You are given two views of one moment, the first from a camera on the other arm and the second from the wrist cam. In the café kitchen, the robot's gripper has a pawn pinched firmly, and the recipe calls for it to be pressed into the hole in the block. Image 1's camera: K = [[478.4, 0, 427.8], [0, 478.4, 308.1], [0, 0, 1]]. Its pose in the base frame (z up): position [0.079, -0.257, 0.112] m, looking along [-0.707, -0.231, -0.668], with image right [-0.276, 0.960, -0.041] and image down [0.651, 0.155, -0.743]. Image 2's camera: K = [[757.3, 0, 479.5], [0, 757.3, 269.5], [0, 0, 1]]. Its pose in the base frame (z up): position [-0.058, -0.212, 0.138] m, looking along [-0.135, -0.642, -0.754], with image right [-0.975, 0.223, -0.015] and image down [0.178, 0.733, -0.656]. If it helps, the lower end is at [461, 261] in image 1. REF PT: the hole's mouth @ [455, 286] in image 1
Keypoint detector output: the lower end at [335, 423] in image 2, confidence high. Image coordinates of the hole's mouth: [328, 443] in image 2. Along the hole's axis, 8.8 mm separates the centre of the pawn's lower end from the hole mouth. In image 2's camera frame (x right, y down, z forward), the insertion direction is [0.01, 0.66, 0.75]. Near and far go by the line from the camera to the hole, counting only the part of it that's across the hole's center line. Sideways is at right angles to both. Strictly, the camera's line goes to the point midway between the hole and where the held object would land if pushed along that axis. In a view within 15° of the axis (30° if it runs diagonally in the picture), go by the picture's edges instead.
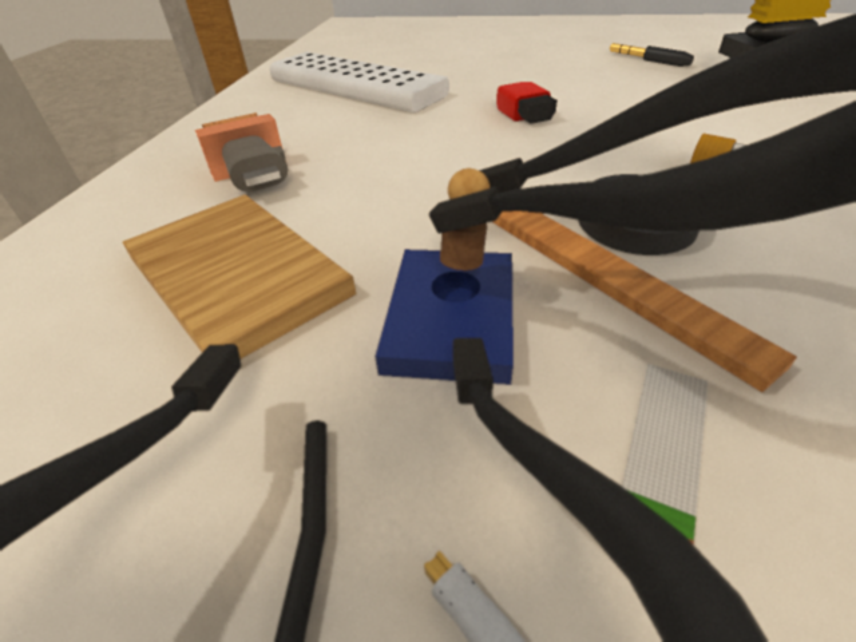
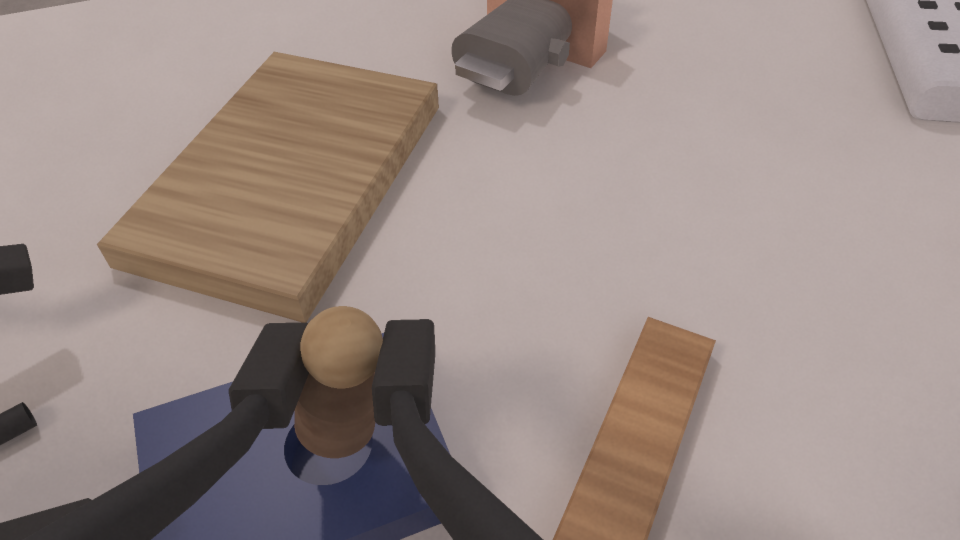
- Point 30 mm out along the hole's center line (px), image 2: [297, 352]
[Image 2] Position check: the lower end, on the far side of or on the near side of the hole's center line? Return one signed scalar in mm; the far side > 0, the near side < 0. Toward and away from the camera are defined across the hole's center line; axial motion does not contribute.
-1.7
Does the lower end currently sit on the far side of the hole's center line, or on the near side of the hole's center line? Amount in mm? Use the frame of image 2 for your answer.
Near side, 1.7 mm
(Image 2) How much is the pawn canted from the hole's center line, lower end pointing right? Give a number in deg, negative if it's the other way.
-11
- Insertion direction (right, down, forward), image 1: [0.04, 0.74, 0.67]
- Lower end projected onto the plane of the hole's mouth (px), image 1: [461, 282]
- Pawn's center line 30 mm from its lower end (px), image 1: [470, 170]
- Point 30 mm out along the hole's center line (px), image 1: [455, 208]
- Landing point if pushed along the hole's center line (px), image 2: [342, 446]
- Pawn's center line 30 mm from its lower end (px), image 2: [344, 324]
